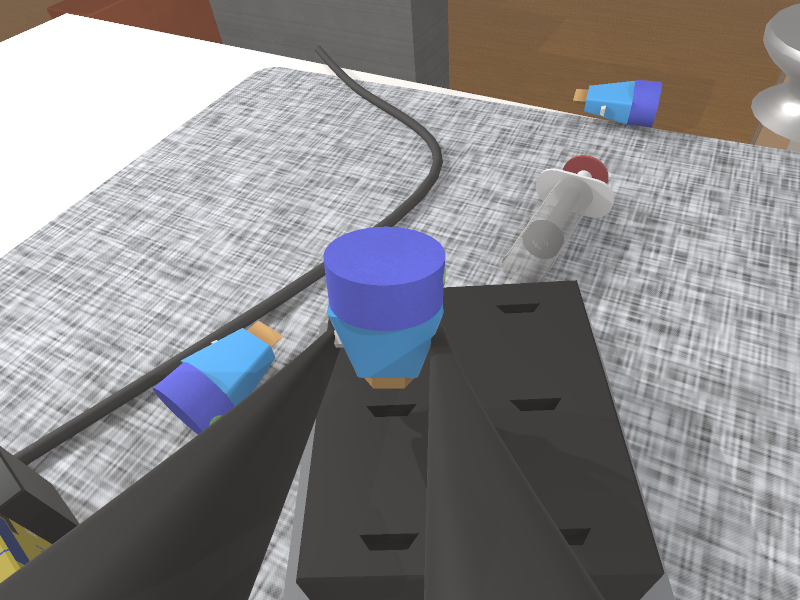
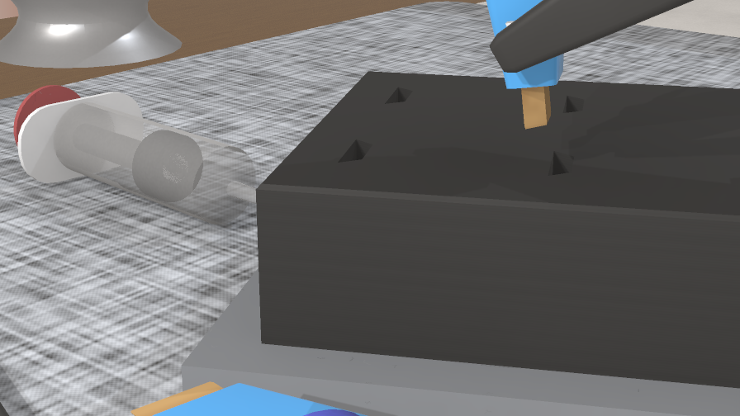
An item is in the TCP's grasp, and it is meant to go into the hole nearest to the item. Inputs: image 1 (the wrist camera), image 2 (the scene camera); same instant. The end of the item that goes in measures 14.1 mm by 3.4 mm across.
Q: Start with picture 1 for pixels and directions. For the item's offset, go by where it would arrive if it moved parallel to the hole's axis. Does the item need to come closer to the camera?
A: Yes.
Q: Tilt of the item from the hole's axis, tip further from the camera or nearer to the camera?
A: nearer
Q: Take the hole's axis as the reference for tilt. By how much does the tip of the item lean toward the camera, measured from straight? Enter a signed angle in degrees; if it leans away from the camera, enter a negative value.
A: 7°
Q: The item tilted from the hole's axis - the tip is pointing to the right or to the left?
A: left
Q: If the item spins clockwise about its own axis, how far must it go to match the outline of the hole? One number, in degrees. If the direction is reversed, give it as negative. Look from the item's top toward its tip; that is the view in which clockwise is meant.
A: -1
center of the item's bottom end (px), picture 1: (388, 383)
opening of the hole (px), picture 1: (391, 410)
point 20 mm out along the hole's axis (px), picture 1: (383, 370)
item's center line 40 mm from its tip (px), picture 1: (385, 270)
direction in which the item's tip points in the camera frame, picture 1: [0.00, 0.76, 0.65]
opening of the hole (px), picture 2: (561, 163)
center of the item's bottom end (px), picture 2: (539, 120)
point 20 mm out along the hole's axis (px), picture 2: (568, 48)
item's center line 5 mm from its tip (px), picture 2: (536, 91)
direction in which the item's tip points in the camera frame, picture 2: [0.11, 0.96, 0.24]
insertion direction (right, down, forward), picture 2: [0.00, 0.94, 0.34]
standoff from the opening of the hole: 7.4 mm
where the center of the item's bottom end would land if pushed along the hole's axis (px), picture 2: (537, 162)
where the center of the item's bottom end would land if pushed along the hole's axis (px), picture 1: (391, 397)
